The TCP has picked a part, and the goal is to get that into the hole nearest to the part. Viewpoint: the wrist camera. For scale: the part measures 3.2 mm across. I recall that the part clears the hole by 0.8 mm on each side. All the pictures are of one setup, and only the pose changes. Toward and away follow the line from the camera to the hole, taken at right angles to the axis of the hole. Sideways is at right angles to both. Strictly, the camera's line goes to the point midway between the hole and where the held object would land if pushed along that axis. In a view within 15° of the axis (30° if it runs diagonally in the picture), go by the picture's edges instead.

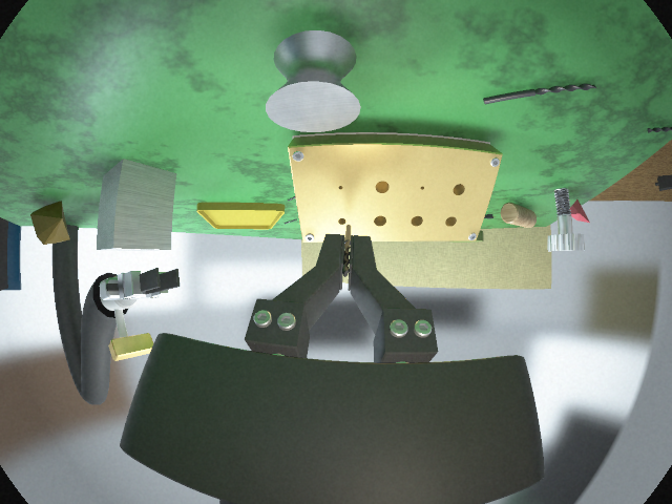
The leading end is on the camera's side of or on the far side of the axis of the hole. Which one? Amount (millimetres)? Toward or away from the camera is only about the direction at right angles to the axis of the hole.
camera's side, 0.7 mm
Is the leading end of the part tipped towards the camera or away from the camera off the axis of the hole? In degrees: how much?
away, 19°
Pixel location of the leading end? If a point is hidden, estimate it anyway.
[348, 226]
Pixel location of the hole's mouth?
[342, 221]
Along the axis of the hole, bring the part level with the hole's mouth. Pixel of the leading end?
[348, 220]
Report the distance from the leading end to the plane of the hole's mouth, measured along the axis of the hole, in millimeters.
6.3 mm

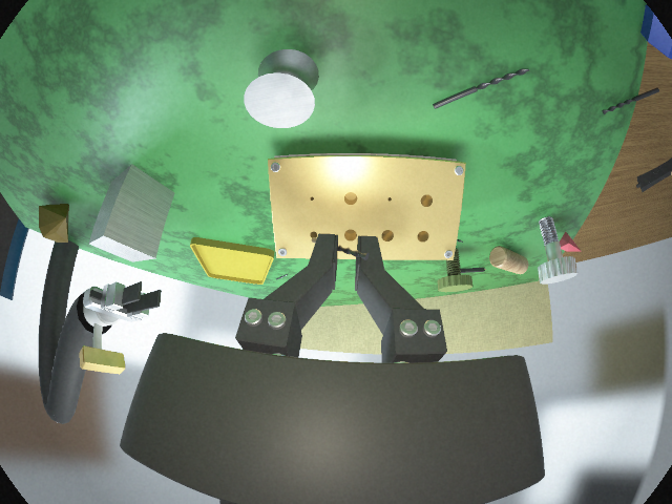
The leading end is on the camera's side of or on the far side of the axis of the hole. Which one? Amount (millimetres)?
camera's side, 1.8 mm
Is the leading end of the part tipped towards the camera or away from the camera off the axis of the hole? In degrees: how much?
away, 25°
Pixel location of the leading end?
[313, 240]
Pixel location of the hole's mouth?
[313, 235]
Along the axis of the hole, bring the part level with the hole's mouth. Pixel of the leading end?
[316, 233]
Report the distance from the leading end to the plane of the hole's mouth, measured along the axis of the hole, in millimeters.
11.9 mm

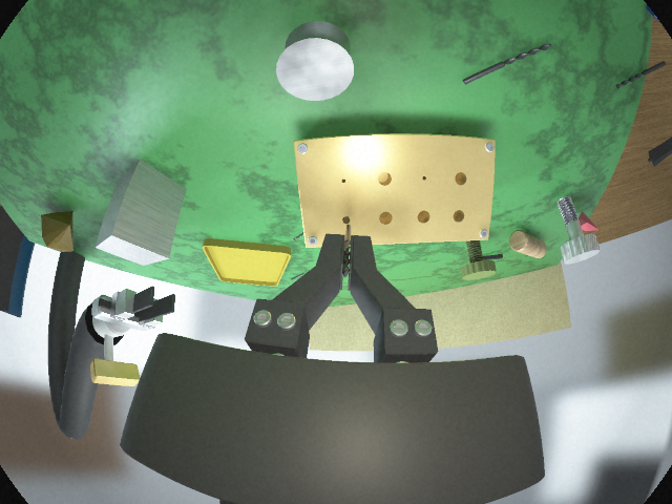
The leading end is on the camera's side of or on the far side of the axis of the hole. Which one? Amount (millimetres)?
far side, 3.7 mm
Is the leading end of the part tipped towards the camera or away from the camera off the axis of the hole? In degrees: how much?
0°
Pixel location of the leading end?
[348, 226]
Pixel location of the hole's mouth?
[346, 220]
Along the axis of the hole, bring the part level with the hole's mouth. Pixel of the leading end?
[348, 226]
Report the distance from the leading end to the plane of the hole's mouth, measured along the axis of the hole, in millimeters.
1.4 mm

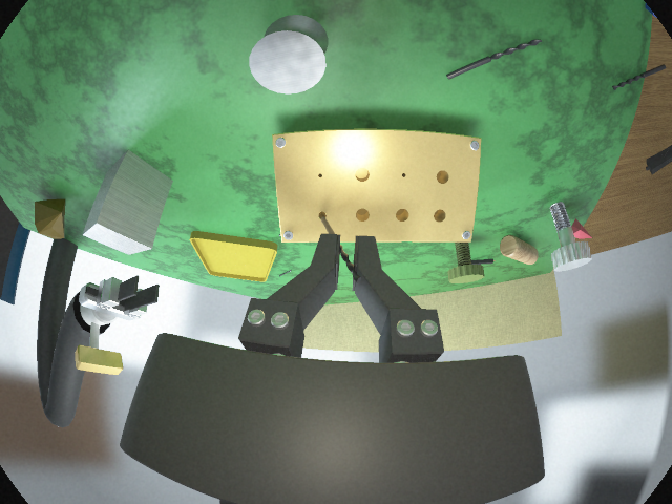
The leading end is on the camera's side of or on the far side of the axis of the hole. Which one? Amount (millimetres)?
far side, 1.3 mm
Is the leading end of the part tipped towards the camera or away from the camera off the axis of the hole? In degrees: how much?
towards, 1°
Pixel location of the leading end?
[323, 219]
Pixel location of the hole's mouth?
[322, 215]
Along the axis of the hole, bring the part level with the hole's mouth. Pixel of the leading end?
[323, 218]
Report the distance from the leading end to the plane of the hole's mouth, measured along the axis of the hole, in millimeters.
1.7 mm

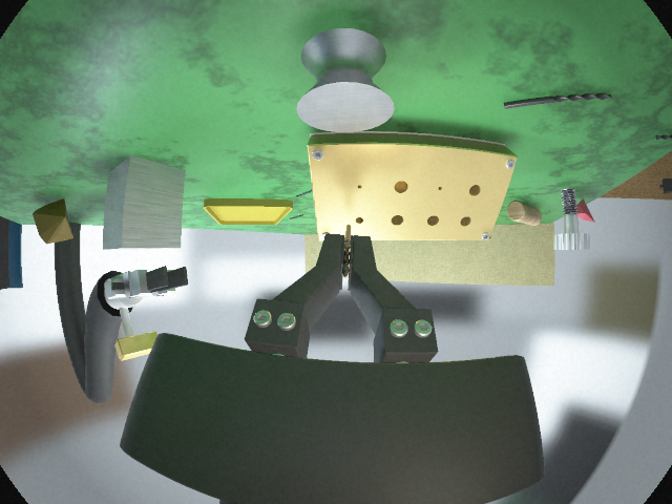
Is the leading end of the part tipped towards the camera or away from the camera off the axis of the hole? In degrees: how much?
away, 20°
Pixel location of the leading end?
[348, 226]
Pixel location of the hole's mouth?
[359, 220]
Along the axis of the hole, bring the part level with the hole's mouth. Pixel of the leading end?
[348, 220]
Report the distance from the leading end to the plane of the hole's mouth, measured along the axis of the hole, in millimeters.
6.3 mm

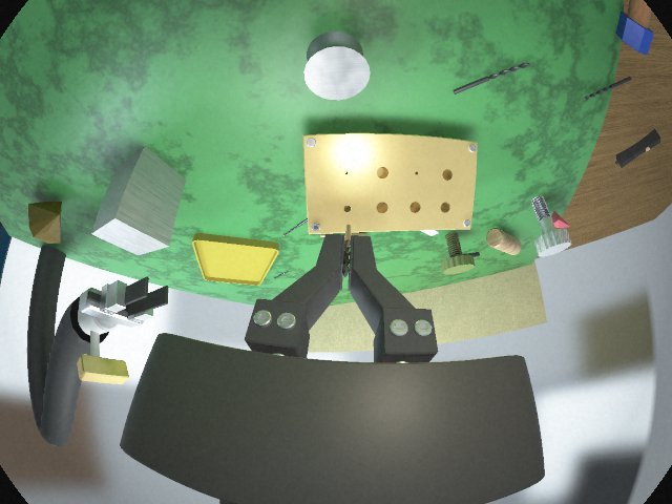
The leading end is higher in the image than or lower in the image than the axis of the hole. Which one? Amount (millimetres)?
lower, 7.0 mm
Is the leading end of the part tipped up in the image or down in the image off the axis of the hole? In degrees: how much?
up, 1°
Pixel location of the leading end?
[348, 226]
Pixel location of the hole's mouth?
[347, 208]
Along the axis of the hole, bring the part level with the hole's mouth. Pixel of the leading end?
[346, 218]
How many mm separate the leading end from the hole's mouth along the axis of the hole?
Hard to tell from nearly end-on: roughly 17 to 35 mm. A look from the side would settle it.

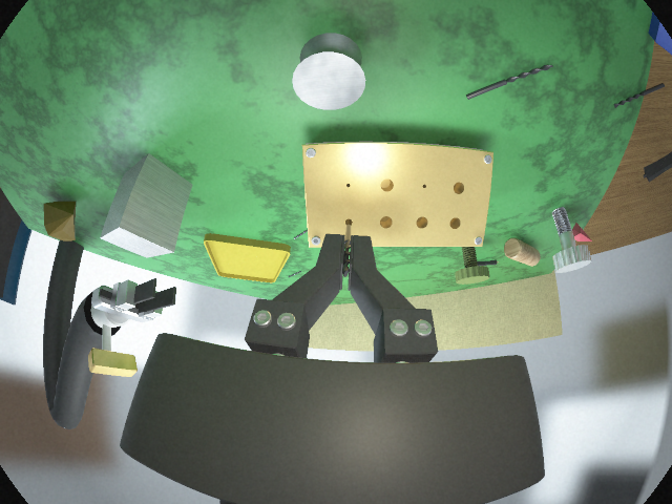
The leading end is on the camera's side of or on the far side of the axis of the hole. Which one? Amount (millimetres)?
0.0 mm
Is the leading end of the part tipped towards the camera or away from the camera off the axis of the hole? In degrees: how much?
0°
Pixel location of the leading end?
[348, 226]
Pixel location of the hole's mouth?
[348, 222]
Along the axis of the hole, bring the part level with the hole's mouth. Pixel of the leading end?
[348, 222]
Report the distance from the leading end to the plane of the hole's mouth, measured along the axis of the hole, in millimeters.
8.8 mm

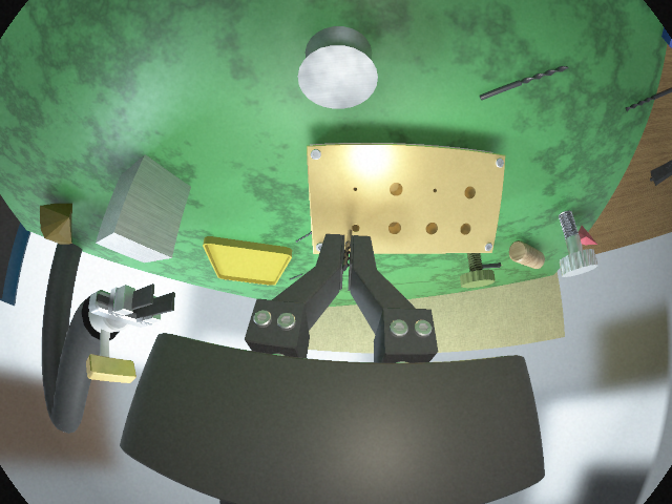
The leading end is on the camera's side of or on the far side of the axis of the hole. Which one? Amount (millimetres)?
far side, 2.3 mm
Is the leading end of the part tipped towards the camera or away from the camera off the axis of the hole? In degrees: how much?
away, 6°
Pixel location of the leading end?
[349, 231]
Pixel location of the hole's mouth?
[355, 228]
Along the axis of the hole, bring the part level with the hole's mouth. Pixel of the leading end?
[349, 231]
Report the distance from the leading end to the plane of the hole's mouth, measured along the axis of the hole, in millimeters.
0.3 mm
